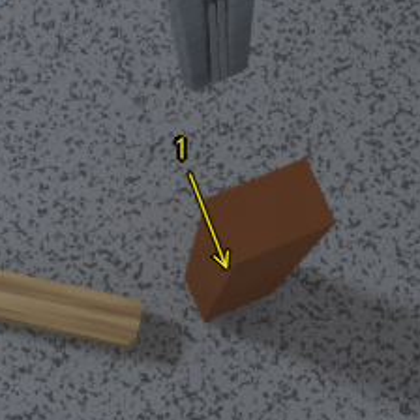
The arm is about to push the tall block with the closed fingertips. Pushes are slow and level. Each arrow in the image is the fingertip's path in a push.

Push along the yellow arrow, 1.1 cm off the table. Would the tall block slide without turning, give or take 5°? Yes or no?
Yes
